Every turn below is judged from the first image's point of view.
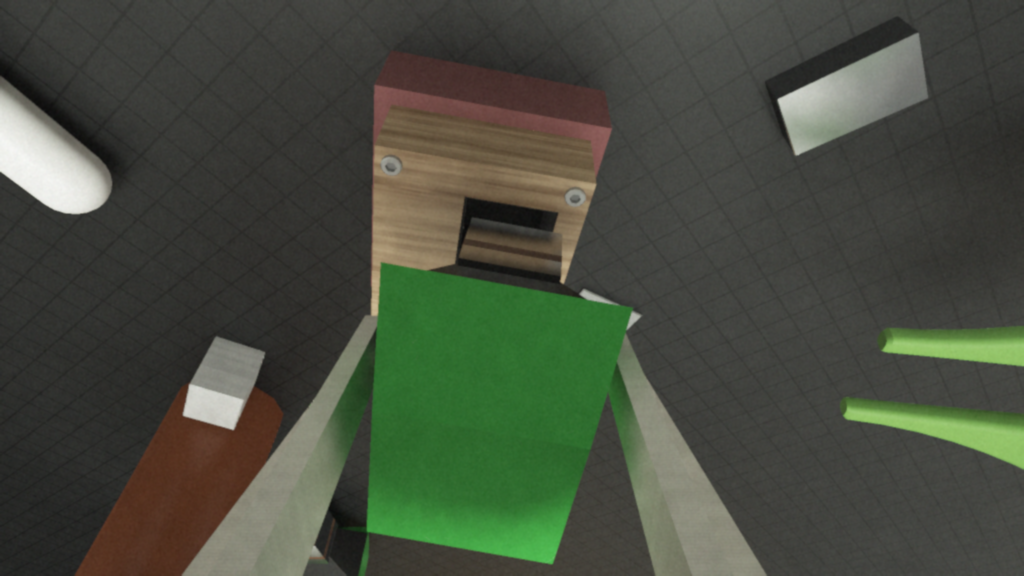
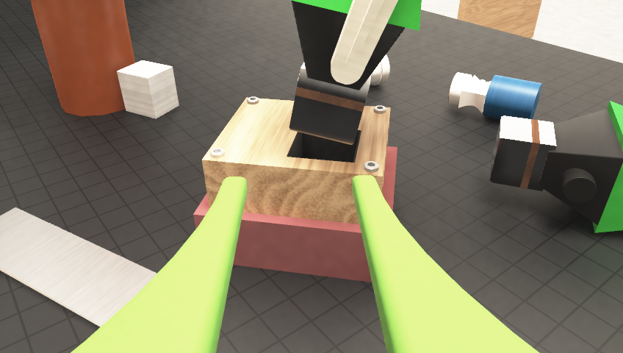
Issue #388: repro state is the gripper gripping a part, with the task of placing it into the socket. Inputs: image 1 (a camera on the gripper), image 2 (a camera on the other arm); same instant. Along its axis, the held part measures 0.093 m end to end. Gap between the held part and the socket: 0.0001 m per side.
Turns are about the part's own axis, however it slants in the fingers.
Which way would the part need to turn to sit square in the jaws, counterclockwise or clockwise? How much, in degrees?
9° counterclockwise
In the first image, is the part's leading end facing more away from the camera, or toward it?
Away
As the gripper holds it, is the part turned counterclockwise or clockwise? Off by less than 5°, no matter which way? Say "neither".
Clockwise
